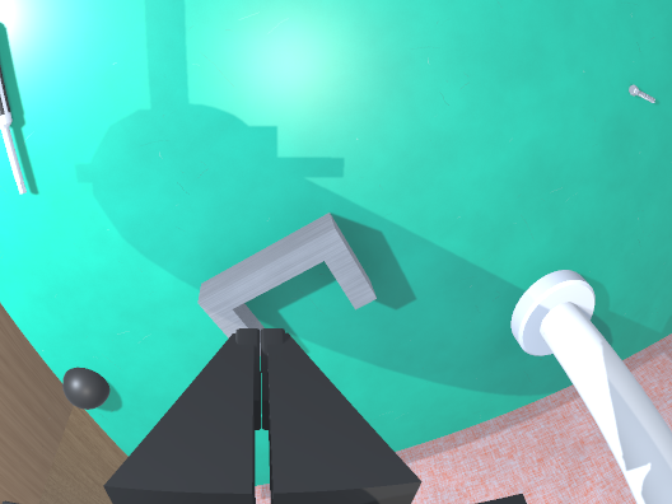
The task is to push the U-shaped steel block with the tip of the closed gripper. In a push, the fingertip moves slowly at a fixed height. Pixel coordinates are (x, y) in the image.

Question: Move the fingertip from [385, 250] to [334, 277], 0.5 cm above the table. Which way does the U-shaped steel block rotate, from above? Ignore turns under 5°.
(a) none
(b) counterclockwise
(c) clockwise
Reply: c

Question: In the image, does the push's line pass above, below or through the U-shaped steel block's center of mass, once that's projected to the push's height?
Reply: Below it

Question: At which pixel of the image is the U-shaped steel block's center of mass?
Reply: [281, 283]

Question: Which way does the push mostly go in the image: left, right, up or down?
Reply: left
